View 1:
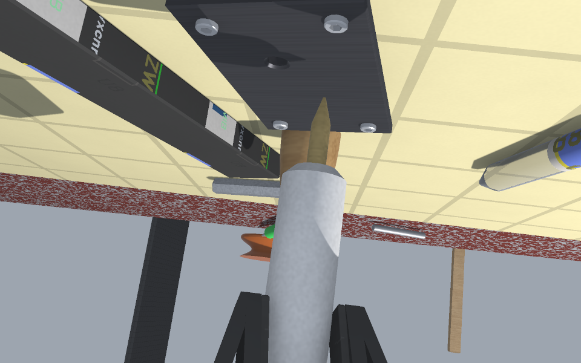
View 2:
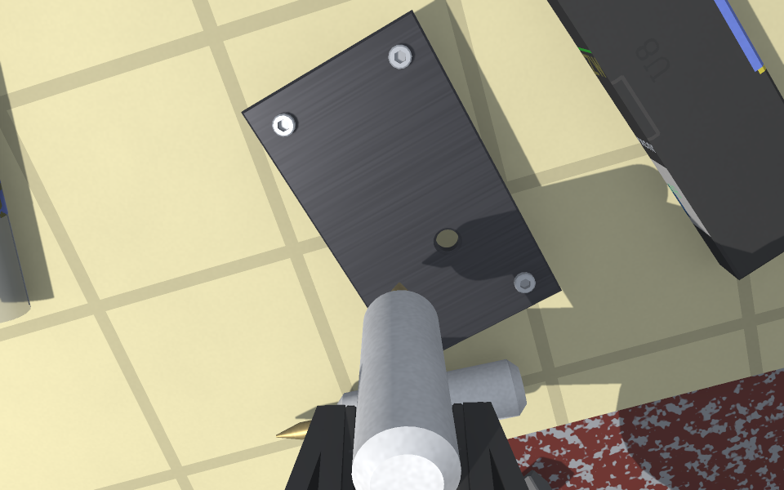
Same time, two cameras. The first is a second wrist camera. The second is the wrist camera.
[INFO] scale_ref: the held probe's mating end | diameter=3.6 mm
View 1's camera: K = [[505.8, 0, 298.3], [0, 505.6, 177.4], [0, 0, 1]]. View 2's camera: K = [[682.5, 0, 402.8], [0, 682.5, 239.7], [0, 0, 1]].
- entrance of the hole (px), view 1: [277, 63]
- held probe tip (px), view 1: [324, 97]
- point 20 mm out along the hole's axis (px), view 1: [263, 158]
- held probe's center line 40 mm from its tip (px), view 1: [297, 313]
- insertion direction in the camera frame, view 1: [0.12, -0.96, 0.24]
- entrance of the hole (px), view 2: [447, 241]
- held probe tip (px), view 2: [399, 283]
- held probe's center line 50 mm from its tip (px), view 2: [406, 465]
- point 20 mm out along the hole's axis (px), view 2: [457, 283]
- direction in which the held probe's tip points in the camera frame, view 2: [-0.02, -0.34, 0.94]
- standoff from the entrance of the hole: 7.4 mm
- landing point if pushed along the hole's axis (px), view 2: [399, 268]
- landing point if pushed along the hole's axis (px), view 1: [328, 62]
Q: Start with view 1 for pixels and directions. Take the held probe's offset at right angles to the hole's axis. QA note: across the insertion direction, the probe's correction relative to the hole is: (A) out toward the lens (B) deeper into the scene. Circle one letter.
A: B
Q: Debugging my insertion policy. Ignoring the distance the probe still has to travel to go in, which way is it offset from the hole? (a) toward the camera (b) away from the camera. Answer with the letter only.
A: a
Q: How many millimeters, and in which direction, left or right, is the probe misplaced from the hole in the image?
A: 10.0 mm, right
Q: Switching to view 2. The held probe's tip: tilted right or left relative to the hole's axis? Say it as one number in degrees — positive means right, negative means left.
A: 0
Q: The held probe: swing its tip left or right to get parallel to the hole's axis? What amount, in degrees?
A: 0°
